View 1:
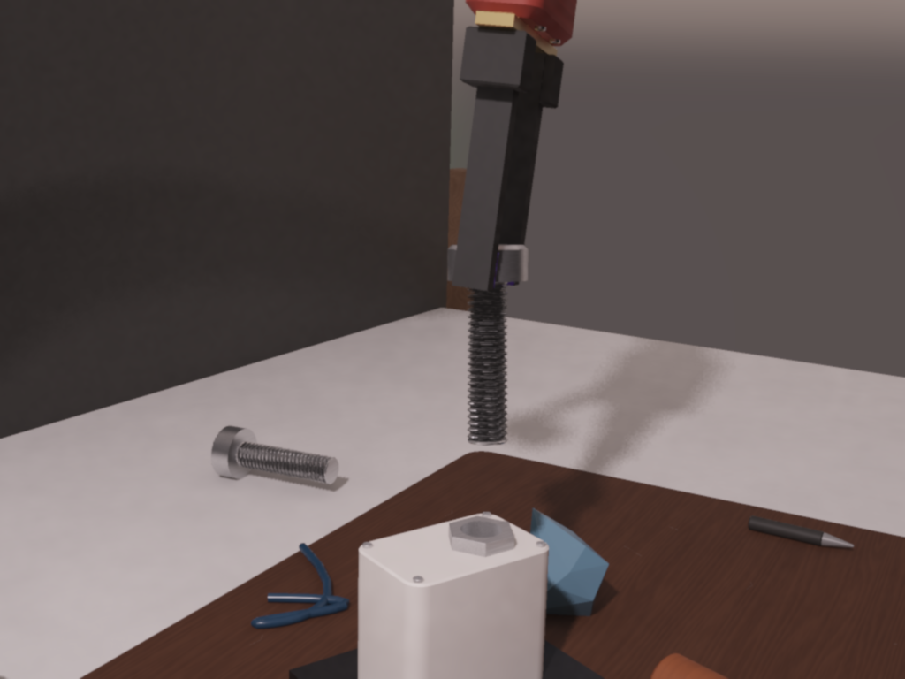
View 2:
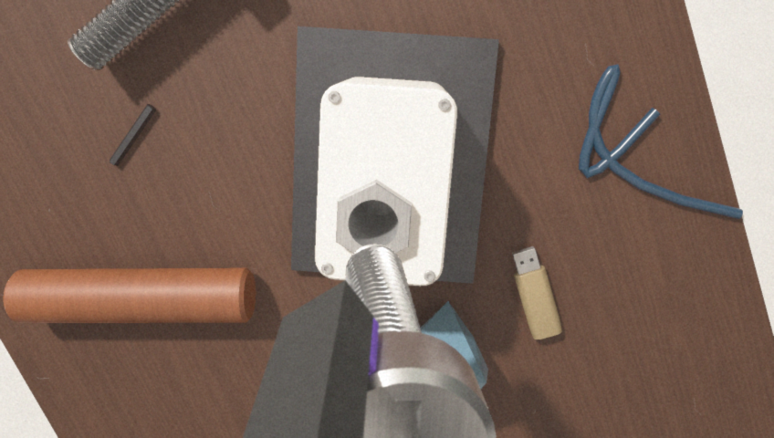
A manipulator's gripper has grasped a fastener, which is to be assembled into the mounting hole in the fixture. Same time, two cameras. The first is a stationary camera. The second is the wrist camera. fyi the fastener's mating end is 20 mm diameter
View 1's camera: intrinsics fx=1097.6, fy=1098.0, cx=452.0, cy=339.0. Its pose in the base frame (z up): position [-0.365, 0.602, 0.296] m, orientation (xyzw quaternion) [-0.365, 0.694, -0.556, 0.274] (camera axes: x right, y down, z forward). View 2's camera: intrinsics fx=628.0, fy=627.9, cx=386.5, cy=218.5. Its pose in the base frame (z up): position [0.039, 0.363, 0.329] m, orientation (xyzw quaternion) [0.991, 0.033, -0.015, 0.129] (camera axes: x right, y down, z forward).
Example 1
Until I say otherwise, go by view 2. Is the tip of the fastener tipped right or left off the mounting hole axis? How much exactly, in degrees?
8° left
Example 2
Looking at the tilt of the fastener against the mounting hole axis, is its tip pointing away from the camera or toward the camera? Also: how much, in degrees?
2° toward
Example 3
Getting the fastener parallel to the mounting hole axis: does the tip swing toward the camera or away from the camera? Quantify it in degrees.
2° away
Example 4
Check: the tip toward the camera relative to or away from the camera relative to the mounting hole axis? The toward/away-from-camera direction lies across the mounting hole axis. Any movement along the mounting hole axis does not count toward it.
Away
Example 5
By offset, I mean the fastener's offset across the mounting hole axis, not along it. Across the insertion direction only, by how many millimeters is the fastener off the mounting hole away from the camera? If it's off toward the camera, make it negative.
+3.8 mm
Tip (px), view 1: [487, 441]
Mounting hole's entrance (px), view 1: [481, 529]
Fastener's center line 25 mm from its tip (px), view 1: [487, 390]
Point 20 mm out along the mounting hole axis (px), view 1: [482, 490]
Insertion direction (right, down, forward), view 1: [-0.03, 0.97, 0.23]
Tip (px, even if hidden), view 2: [373, 269]
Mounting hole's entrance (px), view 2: [373, 224]
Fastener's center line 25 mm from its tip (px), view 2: [379, 302]
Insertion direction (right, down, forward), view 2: [0.04, -0.25, 0.97]
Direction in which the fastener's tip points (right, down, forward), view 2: [-0.08, -0.32, 0.94]
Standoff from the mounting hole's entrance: 43.0 mm
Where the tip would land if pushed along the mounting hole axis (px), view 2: [380, 234]
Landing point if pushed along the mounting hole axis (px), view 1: [484, 525]
